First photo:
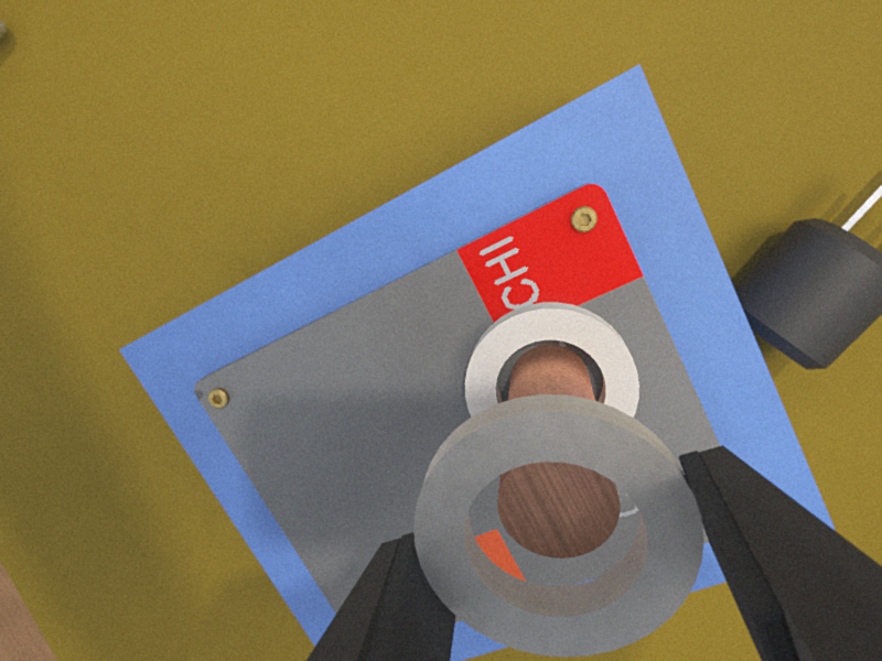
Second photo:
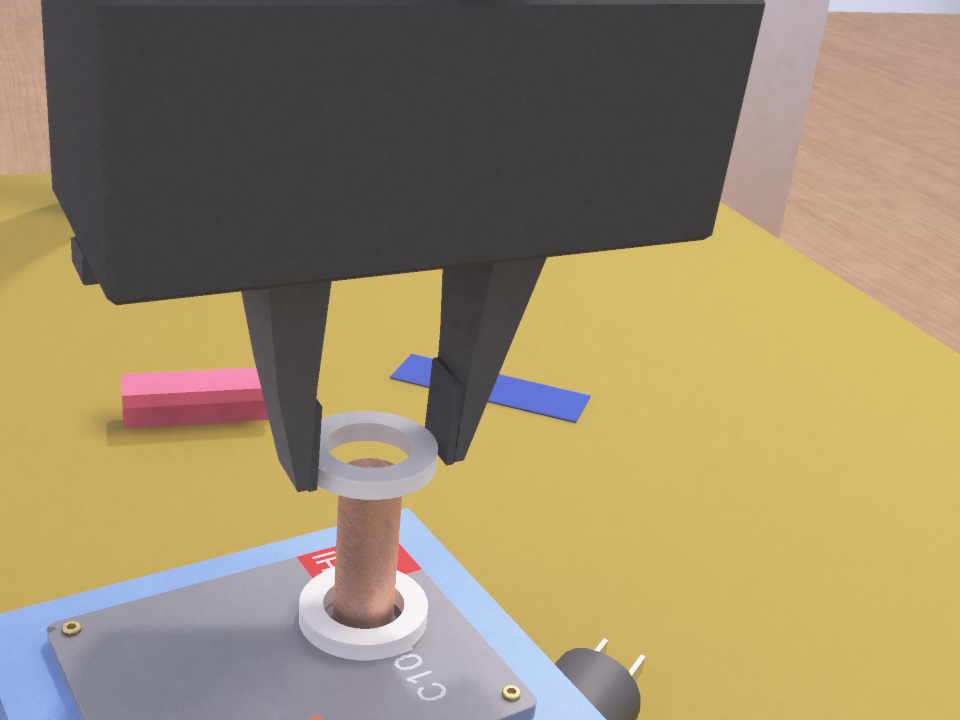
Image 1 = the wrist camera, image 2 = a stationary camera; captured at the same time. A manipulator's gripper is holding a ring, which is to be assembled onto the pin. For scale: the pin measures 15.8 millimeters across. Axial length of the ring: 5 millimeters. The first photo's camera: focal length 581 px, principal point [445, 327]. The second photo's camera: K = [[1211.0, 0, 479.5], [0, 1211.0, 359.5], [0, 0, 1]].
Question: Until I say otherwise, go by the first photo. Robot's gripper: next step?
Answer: It's lined up and straight, so slide it straight on.

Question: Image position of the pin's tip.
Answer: [557, 507]

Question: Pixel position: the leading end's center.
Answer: [552, 516]

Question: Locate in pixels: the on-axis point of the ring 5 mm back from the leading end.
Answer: [553, 541]

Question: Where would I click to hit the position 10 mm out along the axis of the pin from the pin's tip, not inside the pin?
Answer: [561, 557]

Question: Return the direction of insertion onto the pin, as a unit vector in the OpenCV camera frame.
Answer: [0.15, -0.28, 0.95]

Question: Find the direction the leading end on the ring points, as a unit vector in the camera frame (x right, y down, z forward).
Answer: [0.15, -0.28, 0.95]

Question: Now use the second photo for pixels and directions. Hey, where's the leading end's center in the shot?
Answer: [368, 462]

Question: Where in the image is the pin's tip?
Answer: [371, 475]

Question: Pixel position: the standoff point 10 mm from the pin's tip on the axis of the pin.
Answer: [373, 439]

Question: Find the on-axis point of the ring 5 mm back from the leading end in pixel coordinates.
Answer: [369, 445]

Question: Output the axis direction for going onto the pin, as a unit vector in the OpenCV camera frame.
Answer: [-0.09, 0.89, 0.45]

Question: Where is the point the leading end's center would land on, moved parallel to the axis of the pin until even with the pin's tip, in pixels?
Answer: [368, 473]

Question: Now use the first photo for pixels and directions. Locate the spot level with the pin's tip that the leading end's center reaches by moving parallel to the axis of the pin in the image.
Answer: [551, 502]
